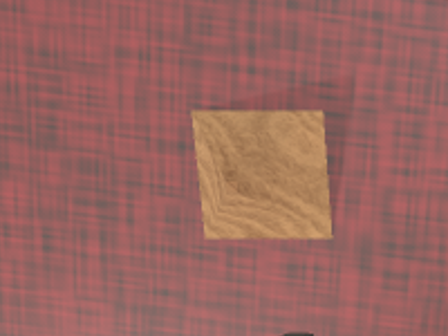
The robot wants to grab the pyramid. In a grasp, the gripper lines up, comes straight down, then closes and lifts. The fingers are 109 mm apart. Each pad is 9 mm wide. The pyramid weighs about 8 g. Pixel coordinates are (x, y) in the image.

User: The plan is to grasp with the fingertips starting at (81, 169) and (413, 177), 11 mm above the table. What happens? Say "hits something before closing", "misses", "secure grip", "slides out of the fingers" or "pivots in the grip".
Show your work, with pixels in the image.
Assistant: Way in: clear.
The fingers overlap it by 8 mm from their tips.
They meet a corner or a slope.
That's too steep for friction to hold.
Answer: slides out of the fingers
